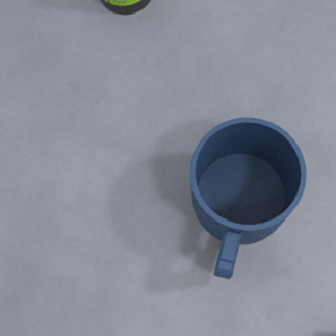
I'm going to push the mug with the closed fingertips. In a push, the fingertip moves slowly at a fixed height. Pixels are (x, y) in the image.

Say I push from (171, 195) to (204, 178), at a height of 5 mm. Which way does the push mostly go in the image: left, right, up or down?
right

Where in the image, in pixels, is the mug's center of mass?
(241, 195)

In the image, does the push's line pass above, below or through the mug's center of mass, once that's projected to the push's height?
Above it

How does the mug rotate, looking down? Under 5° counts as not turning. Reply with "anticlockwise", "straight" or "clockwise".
clockwise
